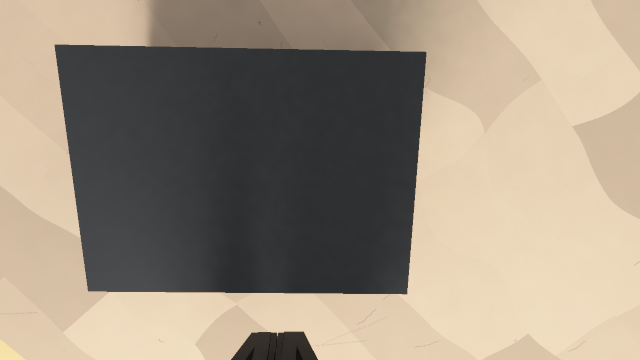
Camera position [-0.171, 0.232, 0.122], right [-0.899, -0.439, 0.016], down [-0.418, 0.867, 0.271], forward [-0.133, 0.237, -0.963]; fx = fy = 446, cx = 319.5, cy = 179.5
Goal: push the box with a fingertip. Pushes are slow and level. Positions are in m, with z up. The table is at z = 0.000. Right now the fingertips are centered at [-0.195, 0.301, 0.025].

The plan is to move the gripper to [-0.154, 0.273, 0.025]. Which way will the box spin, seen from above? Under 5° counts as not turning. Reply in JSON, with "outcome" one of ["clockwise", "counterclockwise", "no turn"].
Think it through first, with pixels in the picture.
The push goes from [278, 352] to [163, 190].
In the picture, it goes mostly up.
The center of mass is at [259, 154].
The push's line passes left of the center of mass.
Pushing up, left of the center of mass, turns it clockwise.
Answer: {"outcome": "clockwise"}
